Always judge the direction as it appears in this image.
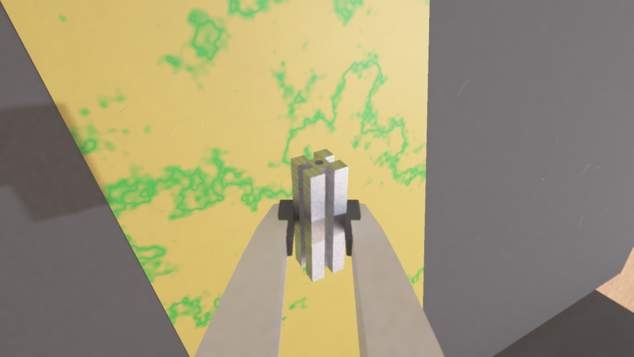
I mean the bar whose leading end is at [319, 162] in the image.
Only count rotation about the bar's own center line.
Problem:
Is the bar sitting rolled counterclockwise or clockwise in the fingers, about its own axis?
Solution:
Counterclockwise
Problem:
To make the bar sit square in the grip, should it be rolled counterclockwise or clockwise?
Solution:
Clockwise
